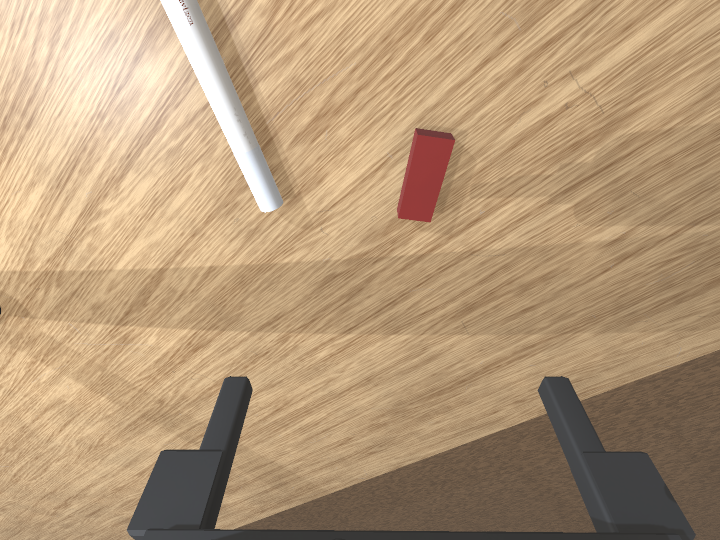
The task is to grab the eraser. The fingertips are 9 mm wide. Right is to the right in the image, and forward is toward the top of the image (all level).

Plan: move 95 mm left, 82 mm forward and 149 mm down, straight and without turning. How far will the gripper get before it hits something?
About 186 mm
